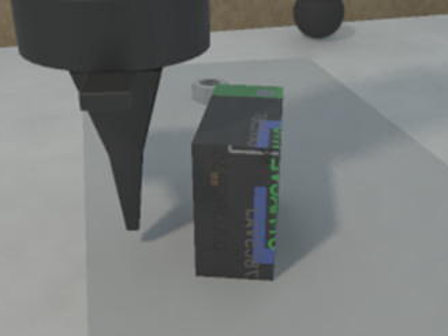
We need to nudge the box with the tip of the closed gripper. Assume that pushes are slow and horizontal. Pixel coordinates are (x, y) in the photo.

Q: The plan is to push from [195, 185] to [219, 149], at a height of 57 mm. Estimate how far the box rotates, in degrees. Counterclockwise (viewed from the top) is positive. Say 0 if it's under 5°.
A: 0
